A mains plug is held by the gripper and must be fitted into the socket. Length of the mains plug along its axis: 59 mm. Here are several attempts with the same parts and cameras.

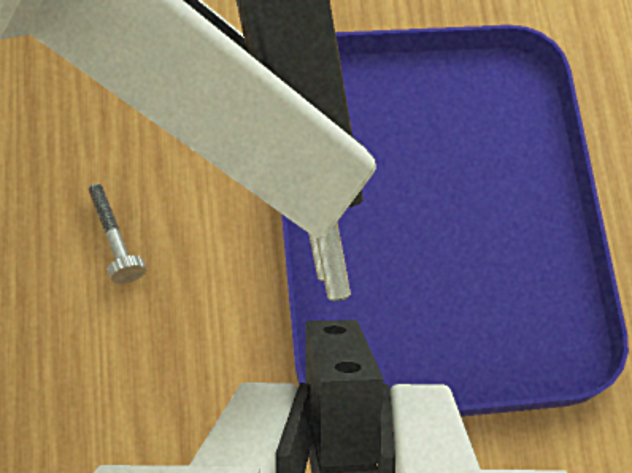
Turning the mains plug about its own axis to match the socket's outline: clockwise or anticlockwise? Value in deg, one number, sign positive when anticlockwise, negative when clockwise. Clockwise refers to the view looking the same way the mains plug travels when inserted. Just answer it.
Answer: 0
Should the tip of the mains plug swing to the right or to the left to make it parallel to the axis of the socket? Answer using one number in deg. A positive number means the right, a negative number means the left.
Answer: -12
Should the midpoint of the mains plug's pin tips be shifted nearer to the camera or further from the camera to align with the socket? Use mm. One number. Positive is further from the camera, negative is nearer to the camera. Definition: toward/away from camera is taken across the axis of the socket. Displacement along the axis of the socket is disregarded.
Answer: -6.4
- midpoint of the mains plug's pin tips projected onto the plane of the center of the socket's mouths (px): [332, 335]
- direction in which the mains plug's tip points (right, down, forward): [0.17, 0.92, 0.36]
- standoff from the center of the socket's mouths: 10.3 mm

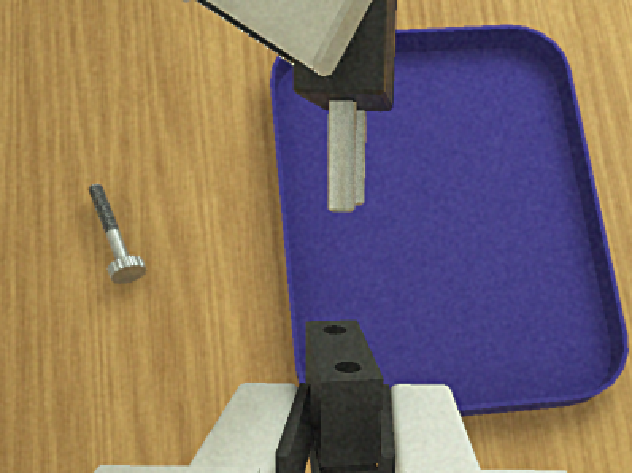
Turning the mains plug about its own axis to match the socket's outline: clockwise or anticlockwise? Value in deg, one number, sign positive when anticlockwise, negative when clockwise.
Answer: 15
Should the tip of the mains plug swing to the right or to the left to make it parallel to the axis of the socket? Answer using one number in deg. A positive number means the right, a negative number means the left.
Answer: -1
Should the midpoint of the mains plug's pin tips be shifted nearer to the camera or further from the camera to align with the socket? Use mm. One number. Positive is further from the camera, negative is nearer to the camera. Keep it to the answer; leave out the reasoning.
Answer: 4.5
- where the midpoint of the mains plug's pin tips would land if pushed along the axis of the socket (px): [343, 356]
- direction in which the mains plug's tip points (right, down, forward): [-0.02, 0.95, 0.30]
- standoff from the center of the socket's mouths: 28.5 mm

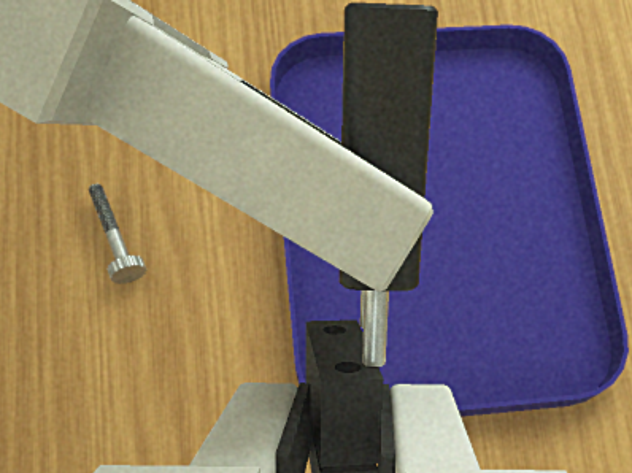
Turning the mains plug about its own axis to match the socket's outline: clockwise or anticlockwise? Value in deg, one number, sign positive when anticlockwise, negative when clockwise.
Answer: 8
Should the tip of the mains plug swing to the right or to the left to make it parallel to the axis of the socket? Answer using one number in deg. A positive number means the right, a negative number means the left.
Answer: 0
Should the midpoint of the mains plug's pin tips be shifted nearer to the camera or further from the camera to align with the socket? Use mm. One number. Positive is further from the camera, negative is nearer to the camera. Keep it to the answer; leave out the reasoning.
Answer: -1.5
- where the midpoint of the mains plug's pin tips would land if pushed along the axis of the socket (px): [371, 345]
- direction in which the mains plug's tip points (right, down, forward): [-0.03, 0.90, 0.43]
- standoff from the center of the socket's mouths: 0.2 mm

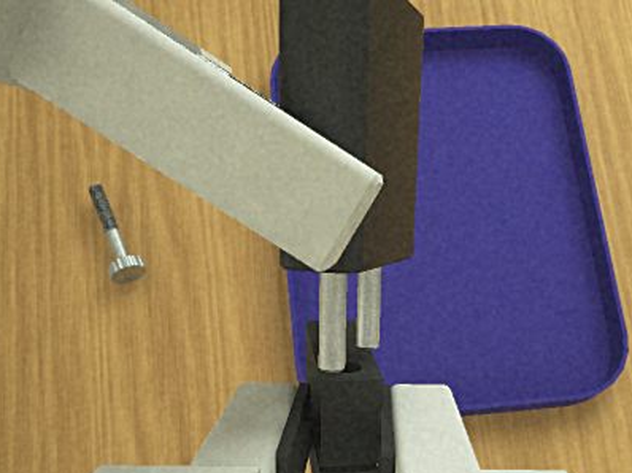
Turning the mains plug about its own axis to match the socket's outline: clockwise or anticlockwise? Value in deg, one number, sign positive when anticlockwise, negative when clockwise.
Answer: 29
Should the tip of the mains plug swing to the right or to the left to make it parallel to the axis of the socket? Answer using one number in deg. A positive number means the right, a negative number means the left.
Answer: 0
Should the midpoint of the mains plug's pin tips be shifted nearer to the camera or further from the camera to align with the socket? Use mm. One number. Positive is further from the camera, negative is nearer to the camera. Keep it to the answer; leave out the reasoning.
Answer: 12.9
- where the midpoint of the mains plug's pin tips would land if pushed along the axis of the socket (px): [350, 375]
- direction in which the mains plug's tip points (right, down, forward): [-0.03, 0.96, 0.26]
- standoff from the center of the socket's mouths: 3.4 mm
